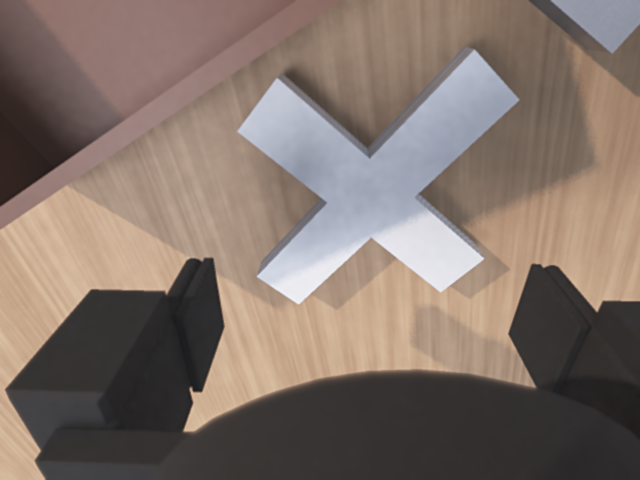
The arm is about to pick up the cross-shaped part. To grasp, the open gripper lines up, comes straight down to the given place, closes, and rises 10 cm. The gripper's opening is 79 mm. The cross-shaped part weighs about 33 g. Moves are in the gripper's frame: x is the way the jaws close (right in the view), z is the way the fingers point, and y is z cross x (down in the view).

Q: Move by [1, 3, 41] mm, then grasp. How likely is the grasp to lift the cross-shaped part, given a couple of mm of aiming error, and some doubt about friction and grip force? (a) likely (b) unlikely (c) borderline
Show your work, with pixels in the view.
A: Open fingertips: [252, 228] and [472, 232]
Their height above the table: 6 mm
Way in: a finger hits the cross-shaped part at [473, 249].
Answer: b
